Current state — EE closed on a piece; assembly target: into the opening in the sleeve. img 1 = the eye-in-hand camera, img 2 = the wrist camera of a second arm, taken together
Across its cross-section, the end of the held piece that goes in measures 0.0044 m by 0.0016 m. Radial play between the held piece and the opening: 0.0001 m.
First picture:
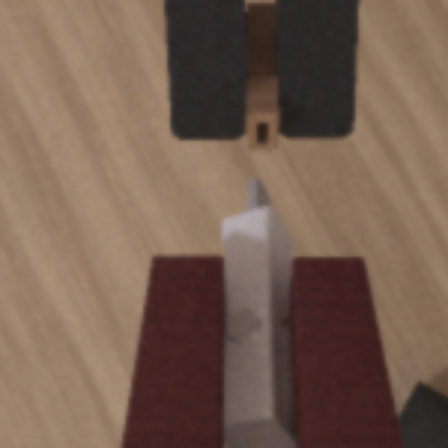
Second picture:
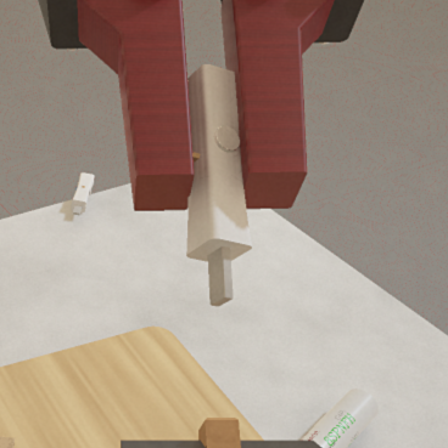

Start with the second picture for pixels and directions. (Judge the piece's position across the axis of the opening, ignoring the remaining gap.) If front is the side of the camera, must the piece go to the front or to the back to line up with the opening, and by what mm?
To the back, 5.7 mm.
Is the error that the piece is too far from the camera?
No
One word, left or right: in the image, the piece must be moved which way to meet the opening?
left
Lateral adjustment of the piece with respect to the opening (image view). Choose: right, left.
Left
